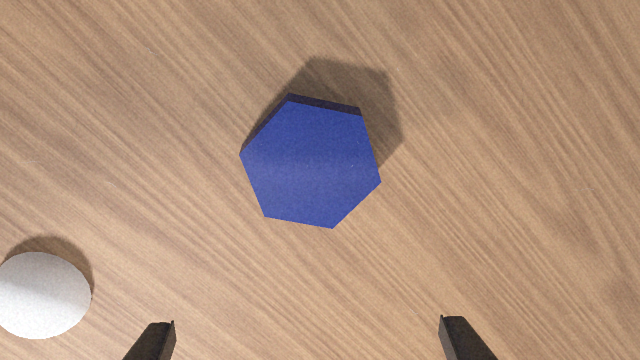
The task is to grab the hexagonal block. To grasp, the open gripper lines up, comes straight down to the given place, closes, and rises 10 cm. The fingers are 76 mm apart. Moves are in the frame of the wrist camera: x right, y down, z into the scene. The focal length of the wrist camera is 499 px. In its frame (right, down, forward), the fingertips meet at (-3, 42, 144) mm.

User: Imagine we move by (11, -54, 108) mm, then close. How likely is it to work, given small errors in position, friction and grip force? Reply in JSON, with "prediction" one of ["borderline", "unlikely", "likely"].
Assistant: {"prediction": "unlikely"}
